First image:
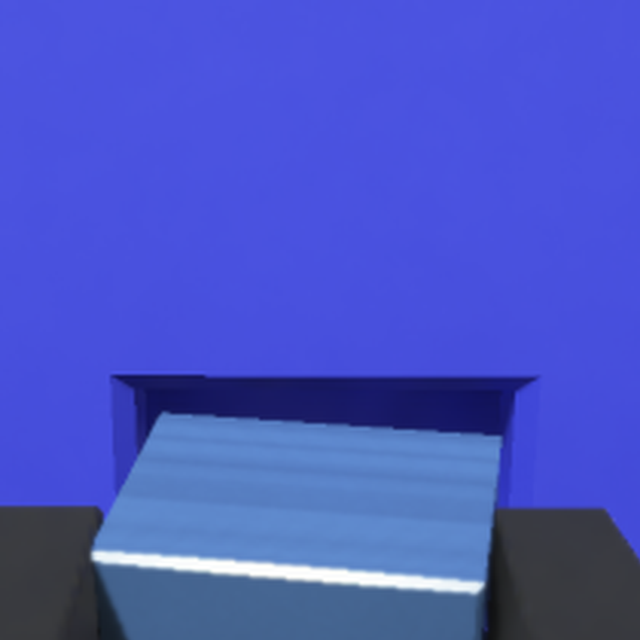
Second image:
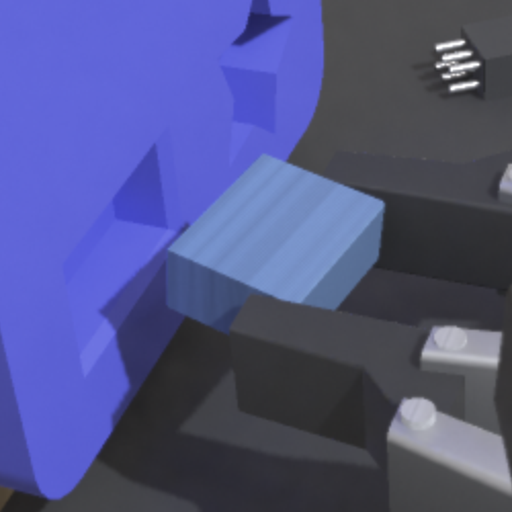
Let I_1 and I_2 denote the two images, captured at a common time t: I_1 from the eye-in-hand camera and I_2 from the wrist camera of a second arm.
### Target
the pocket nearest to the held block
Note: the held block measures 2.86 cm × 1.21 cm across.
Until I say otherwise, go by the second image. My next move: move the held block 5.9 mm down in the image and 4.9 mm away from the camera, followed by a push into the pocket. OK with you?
Not yet. Swing the held block's tail end 12° up in the image and 2° away from the camera, pivoting on its leading end. Then make that move, and guide it straight in.
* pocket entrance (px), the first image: (324, 494)
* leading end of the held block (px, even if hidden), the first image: (329, 485)
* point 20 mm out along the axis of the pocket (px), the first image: (327, 584)
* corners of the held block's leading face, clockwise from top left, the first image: (168, 416), (495, 438), (488, 553), (174, 528)
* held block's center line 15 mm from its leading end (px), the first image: (301, 580)
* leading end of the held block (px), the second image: (213, 227)
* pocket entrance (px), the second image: (127, 247)
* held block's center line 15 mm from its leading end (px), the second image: (294, 261)
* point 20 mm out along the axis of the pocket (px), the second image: (237, 269)
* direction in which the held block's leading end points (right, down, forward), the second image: [-0.84, -0.37, 0.39]
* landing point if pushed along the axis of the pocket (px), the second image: (122, 210)
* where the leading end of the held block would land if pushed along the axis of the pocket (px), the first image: (326, 418)
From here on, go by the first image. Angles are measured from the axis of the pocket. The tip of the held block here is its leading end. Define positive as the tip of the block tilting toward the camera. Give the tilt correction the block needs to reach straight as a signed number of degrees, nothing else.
-7
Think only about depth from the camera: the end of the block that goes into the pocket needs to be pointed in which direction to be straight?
Away from the camera
